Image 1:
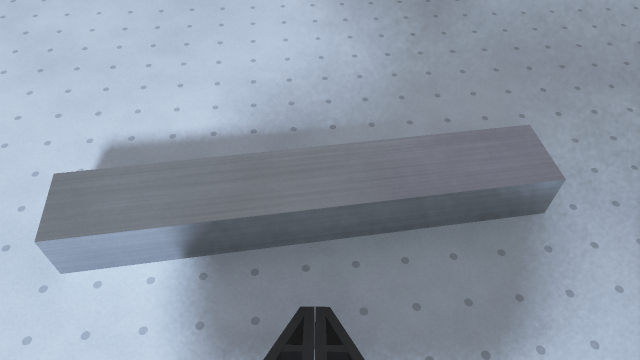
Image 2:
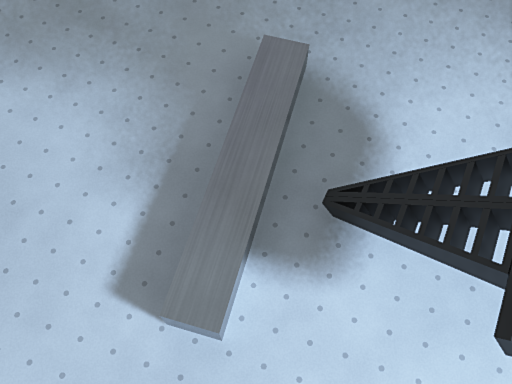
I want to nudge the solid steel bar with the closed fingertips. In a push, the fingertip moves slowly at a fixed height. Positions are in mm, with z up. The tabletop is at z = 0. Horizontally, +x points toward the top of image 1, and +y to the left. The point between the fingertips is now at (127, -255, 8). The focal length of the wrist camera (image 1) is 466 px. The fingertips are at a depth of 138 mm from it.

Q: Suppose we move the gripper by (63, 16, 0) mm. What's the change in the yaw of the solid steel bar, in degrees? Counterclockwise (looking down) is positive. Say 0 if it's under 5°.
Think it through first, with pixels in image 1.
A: The push goes from (314, 326) to (273, 166).
In image 1, it goes mostly up.
The center of mass is at (310, 194).
The push's line passes left of the center of mass.
Pushing up, left of the center of mass, turns it clockwise.
Answer: -22
